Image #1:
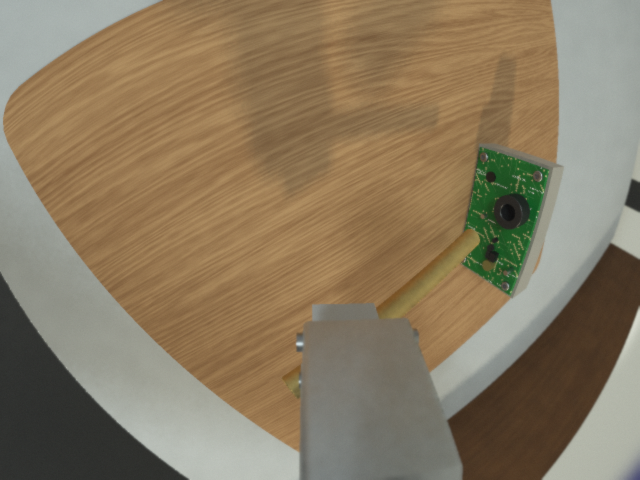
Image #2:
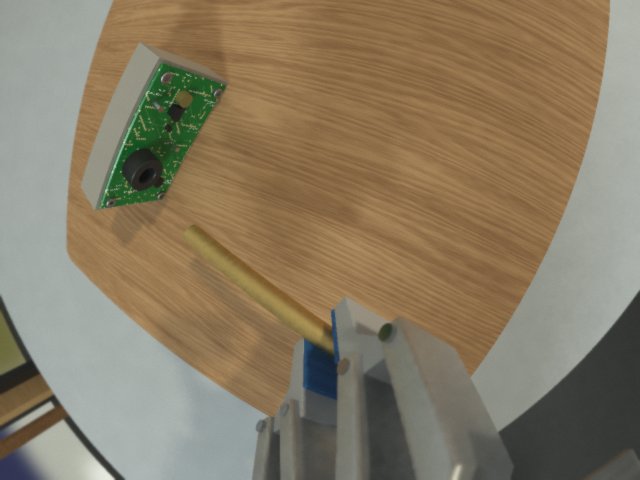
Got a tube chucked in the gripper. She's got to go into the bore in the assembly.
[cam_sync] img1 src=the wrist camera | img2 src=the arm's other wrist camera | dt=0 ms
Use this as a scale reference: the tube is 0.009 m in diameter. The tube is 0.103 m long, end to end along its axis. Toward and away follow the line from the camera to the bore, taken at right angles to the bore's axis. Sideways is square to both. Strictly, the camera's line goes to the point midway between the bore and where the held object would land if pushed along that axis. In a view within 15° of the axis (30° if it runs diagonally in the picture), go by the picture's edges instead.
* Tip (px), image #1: (471, 237)
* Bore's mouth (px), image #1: (507, 212)
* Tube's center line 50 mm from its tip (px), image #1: (403, 300)
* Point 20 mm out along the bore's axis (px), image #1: (490, 218)
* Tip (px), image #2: (191, 233)
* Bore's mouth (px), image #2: (147, 176)
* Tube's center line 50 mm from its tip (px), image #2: (274, 300)
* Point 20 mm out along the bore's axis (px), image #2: (167, 200)
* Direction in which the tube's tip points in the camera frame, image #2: [-0.80, -0.50, 0.34]
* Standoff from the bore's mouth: 45.4 mm
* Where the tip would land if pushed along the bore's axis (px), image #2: (140, 172)
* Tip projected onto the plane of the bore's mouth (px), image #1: (515, 221)
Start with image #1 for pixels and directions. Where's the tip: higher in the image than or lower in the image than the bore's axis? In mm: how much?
Lower, 6.1 mm
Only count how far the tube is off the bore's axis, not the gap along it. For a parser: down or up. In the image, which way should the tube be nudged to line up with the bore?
up
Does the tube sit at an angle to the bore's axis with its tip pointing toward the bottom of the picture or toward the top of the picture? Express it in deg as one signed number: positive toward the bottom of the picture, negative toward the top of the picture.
-16.5
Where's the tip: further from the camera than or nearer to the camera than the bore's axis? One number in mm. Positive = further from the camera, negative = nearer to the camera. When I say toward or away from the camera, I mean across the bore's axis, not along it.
-3.3
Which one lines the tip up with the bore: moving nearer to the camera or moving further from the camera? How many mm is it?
Further, 3.3 mm
